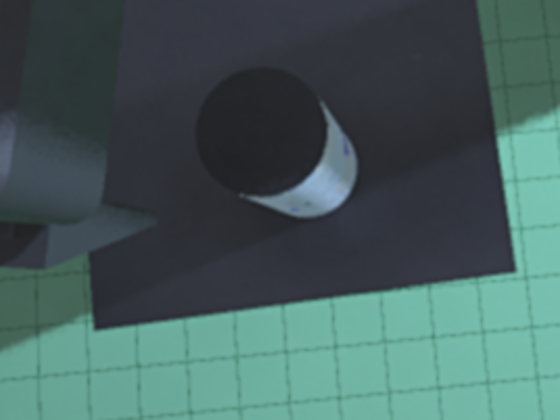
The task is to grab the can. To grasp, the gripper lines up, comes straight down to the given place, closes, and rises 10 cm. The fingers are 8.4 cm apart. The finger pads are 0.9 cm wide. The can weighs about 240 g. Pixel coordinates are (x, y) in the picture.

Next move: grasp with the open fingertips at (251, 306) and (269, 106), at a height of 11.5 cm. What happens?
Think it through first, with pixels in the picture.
Way in: a finger hits the can at (271, 97).
Answer: A finger hits the can on the way in.
